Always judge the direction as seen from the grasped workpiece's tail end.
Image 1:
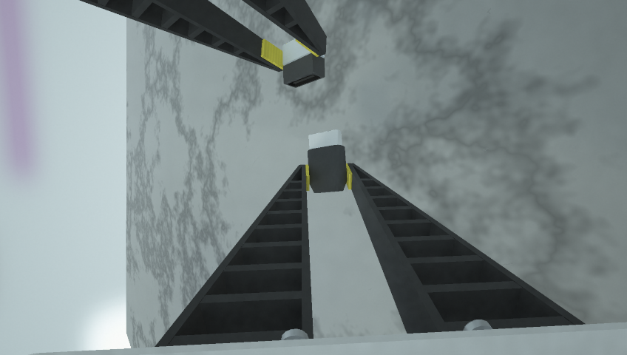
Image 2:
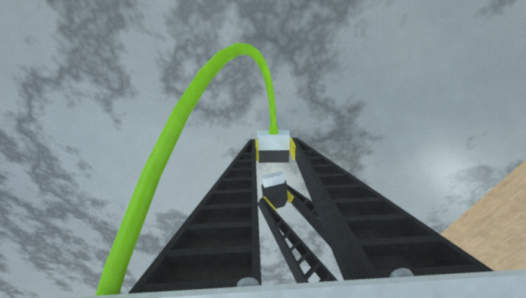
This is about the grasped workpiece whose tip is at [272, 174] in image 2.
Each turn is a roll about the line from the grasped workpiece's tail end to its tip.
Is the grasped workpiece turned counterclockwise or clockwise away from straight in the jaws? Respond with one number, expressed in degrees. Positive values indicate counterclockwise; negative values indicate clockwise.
29

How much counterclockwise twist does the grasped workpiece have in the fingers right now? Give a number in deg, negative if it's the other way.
29
